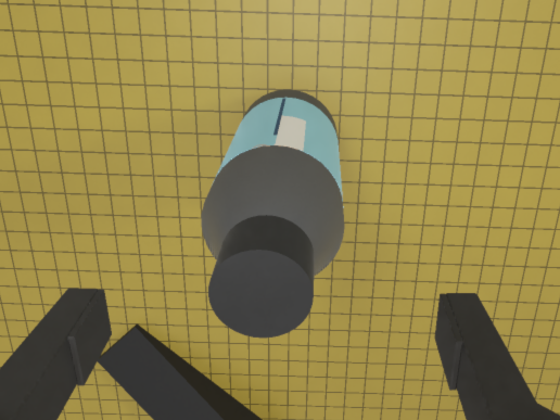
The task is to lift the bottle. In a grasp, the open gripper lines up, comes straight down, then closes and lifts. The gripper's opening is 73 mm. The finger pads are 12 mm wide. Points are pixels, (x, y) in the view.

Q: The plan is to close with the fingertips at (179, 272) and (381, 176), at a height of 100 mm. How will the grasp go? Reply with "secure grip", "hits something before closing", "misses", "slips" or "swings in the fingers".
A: secure grip
